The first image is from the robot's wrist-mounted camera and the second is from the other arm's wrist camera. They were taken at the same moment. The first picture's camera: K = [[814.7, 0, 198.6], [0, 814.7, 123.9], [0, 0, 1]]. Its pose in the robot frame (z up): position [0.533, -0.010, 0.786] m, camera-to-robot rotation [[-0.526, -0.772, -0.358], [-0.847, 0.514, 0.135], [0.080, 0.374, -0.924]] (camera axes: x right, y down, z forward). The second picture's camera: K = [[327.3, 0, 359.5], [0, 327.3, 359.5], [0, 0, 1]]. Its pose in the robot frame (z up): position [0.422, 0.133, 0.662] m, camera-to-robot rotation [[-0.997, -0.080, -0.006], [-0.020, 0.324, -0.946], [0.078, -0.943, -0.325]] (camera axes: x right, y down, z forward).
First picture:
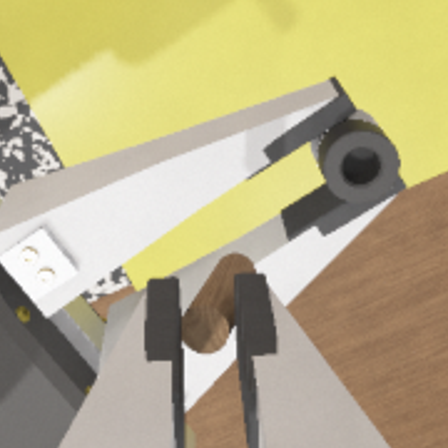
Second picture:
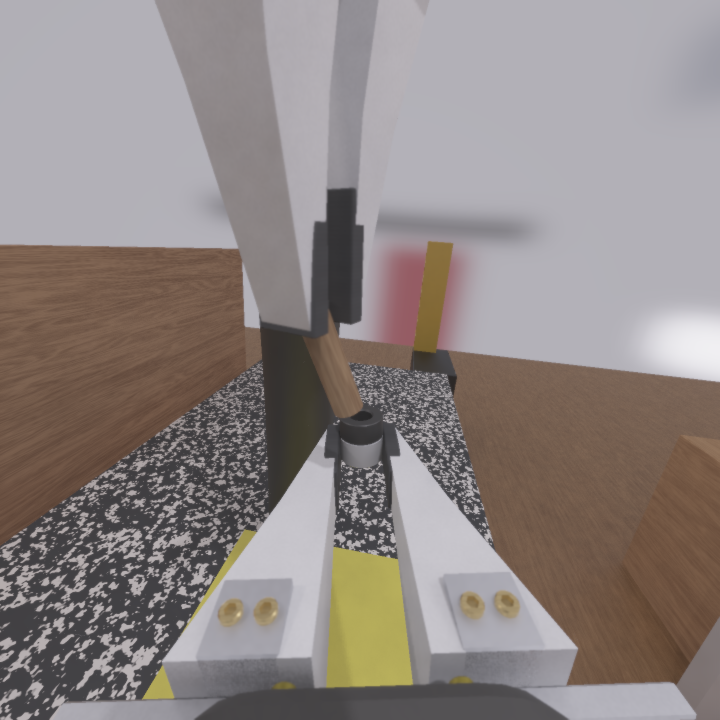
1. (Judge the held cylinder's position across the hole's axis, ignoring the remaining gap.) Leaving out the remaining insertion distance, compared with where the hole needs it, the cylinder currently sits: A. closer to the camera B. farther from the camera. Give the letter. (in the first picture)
B
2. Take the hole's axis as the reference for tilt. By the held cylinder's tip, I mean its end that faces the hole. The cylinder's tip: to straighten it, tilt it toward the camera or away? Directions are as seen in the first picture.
Toward, by 15°.
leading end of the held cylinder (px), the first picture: (236, 273)
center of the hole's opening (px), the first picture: (361, 167)
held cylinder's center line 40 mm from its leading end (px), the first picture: (204, 329)
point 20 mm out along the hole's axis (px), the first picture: (378, 195)
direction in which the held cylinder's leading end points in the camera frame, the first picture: [0.21, -0.12, 0.97]
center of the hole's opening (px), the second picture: (361, 414)
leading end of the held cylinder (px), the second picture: (348, 408)
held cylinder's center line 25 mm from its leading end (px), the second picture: (324, 345)
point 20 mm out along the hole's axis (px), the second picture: (360, 377)
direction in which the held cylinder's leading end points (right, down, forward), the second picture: [0.30, 0.87, 0.40]
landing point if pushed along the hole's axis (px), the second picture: (350, 467)
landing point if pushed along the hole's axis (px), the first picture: (229, 231)
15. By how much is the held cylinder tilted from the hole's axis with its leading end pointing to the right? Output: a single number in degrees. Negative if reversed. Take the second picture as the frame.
17
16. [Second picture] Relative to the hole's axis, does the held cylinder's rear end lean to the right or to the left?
left
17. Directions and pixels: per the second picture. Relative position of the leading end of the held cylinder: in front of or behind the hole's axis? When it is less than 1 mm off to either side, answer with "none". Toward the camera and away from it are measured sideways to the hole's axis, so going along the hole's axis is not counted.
in front
